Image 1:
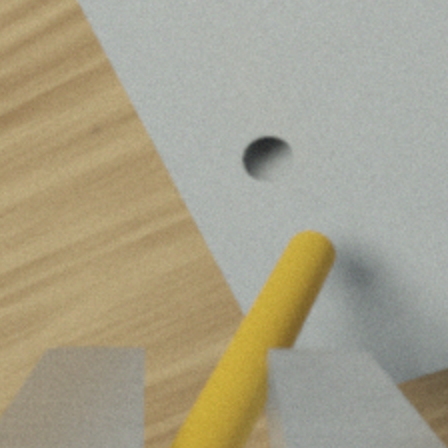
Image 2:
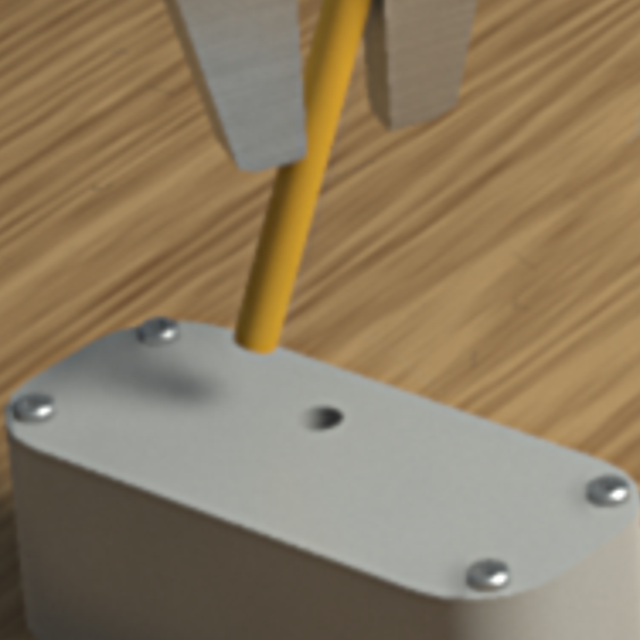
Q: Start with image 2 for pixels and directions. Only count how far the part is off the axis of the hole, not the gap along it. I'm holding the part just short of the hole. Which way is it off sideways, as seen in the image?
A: Left.
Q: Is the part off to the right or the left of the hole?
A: It's off to the left.
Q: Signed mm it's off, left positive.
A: 6.2 mm
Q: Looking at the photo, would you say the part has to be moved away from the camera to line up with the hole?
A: No
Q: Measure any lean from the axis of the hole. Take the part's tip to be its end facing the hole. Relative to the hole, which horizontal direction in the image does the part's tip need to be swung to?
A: Right
